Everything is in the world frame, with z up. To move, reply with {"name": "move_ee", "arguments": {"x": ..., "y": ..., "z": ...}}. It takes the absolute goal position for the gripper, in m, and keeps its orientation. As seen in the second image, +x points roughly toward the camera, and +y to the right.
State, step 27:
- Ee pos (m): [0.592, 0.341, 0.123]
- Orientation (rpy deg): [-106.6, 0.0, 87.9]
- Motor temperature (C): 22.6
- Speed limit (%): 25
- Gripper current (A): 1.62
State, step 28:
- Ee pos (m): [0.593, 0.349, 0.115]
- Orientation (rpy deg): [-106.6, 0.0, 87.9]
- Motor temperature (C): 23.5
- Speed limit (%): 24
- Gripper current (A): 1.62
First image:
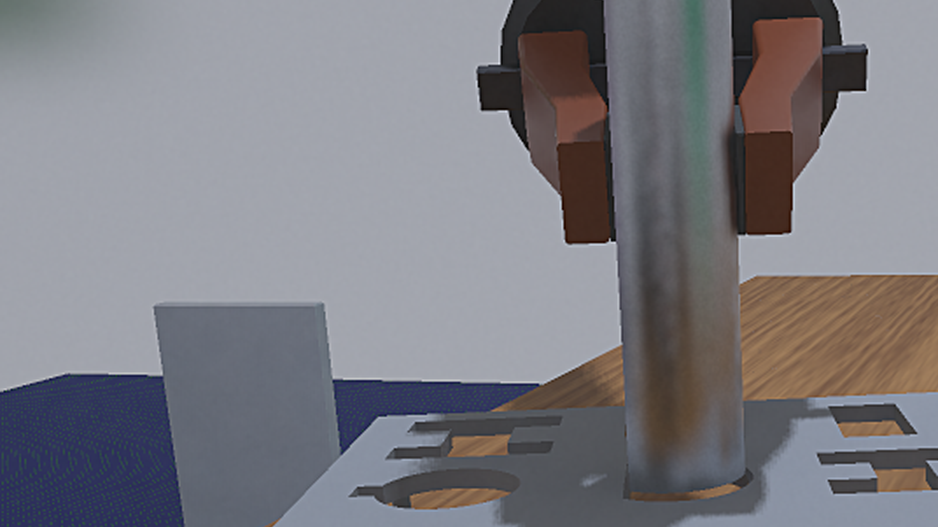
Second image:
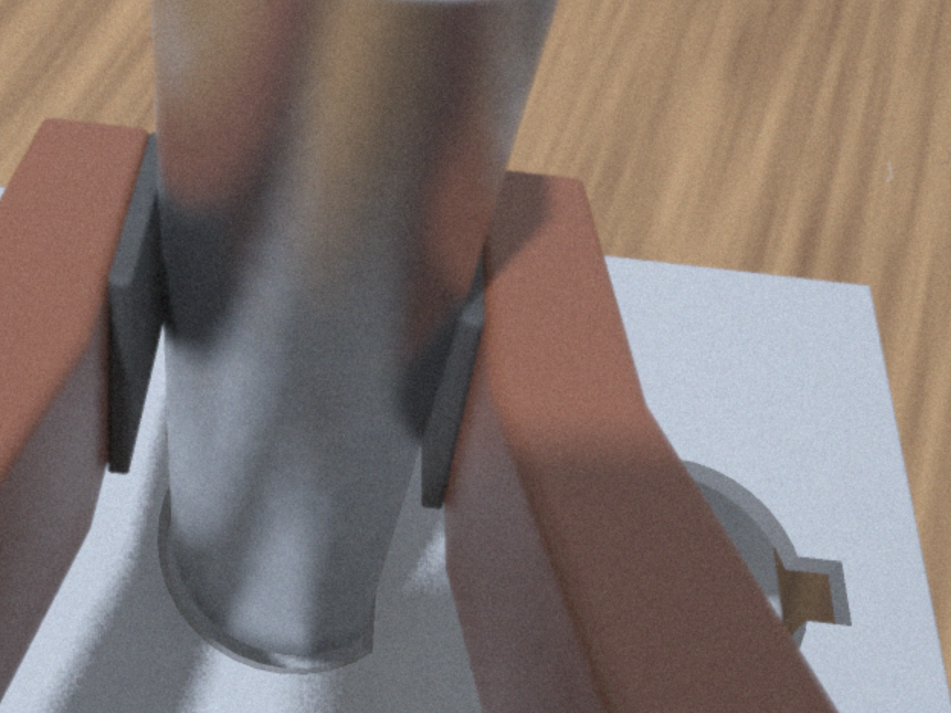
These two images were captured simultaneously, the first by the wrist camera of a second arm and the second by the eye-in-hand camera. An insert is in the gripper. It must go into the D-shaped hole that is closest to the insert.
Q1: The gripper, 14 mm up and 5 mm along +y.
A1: {"name": "move_ee", "arguments": {"x": 0.593, "y": 0.354, "z": 0.129}}

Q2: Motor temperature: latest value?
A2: 23.5 C
